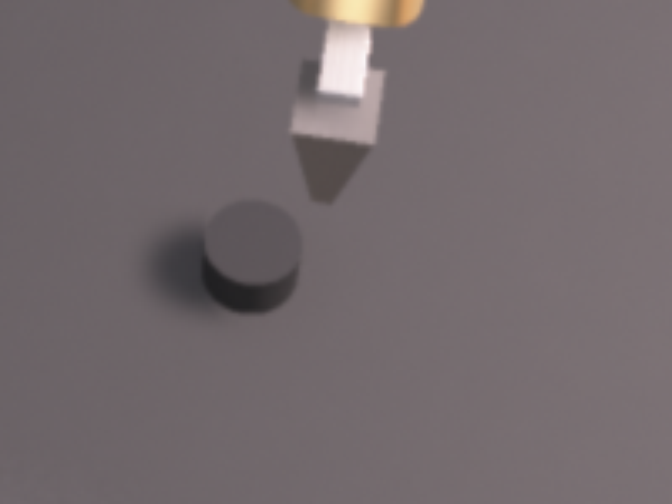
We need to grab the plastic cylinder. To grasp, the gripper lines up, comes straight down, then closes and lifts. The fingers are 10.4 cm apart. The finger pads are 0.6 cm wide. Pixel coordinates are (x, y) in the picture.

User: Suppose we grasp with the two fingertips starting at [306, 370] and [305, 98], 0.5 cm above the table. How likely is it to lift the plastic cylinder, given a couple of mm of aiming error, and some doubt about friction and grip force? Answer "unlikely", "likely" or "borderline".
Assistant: unlikely
